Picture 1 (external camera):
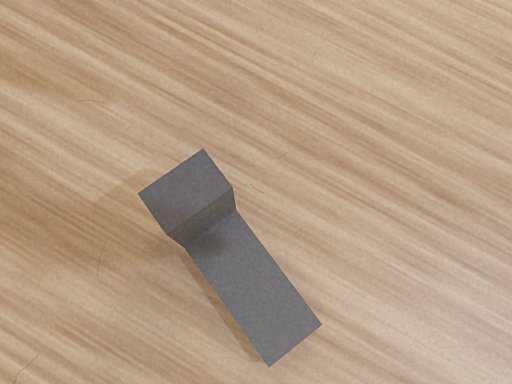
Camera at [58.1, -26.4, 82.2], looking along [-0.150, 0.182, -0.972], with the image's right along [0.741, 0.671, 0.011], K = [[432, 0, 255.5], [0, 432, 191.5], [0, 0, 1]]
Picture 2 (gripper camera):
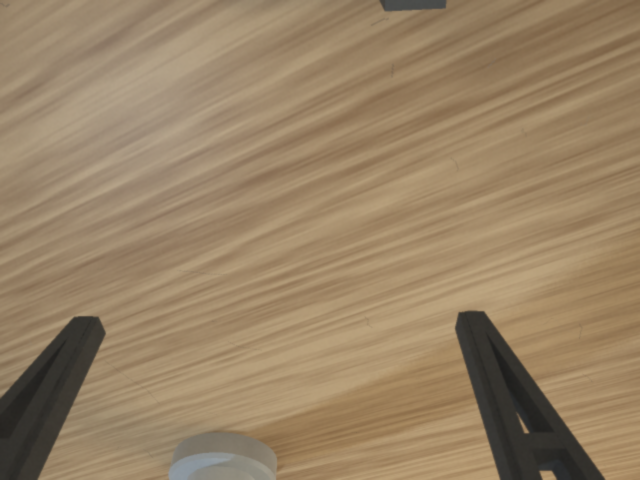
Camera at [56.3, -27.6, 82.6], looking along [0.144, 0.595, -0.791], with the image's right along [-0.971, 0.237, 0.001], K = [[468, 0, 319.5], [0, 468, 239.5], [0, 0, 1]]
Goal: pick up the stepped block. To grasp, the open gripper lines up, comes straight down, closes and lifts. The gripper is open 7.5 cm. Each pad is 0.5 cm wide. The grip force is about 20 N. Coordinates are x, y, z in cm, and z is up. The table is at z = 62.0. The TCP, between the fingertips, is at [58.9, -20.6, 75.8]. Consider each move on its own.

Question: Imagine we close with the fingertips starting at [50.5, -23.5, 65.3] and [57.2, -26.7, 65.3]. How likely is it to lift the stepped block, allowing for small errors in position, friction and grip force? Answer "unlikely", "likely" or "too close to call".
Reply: likely

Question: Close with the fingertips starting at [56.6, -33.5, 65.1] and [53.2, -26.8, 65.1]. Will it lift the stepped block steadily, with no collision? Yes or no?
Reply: No

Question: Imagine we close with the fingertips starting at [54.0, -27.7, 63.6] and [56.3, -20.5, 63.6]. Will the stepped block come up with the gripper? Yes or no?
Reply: Yes

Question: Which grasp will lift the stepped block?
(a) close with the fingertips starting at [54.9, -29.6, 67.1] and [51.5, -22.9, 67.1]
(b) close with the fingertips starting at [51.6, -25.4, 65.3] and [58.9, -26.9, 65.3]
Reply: (b)

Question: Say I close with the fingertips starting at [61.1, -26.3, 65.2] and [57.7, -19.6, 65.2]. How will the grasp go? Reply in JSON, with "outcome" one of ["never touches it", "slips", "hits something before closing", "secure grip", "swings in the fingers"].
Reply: {"outcome": "never touches it"}

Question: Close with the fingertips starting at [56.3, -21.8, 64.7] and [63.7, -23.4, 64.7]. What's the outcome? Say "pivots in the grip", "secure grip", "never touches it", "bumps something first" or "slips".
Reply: never touches it

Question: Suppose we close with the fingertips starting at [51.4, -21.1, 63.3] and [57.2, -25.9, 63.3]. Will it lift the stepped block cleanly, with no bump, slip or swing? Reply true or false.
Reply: false
